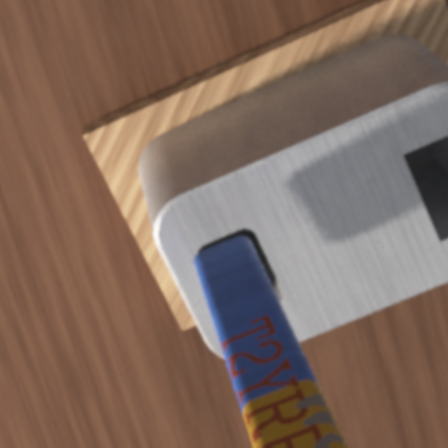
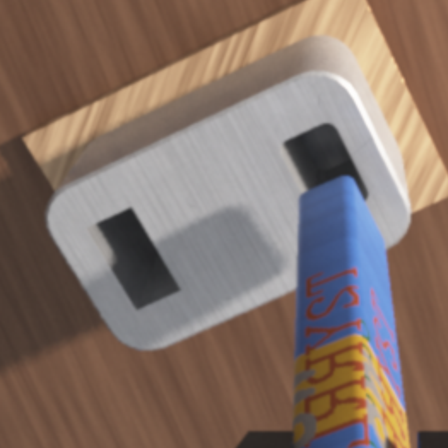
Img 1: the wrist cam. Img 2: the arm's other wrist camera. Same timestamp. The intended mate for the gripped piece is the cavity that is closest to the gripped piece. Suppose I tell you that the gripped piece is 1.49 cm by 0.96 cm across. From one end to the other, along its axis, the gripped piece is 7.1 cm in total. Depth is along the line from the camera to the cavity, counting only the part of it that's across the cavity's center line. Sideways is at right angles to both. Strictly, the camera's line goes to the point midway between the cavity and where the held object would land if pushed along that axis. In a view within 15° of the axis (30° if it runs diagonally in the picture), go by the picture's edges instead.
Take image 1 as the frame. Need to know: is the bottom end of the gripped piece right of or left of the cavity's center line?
Left

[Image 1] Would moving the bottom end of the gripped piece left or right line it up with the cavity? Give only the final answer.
Right

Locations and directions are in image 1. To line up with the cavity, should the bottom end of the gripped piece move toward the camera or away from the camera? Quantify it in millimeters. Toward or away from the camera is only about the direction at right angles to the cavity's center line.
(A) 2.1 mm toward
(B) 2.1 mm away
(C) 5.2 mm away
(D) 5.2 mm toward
C

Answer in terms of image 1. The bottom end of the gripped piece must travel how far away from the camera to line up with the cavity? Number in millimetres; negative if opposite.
+5.2

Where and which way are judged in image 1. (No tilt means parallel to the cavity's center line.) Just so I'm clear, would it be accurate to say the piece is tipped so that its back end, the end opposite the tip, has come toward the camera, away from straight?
Yes

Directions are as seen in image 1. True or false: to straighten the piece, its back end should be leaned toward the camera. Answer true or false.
false
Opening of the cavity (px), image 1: [240, 275]
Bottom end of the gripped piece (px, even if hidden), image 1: [236, 282]
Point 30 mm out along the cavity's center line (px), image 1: [278, 376]
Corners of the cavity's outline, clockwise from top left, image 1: [193, 249], [251, 224], [287, 300], [230, 323]
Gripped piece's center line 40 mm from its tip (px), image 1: [288, 413]
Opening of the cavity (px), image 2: [324, 172]
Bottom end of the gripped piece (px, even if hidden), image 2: [341, 219]
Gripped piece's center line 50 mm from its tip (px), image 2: [351, 407]
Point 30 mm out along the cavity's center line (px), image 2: [322, 240]
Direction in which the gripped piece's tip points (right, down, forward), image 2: [-0.03, -0.46, 0.89]
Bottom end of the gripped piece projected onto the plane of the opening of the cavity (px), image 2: [341, 197]
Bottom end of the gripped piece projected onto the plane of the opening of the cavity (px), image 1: [224, 251]

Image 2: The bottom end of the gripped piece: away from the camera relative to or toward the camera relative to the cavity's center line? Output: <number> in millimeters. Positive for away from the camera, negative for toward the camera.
+4.4
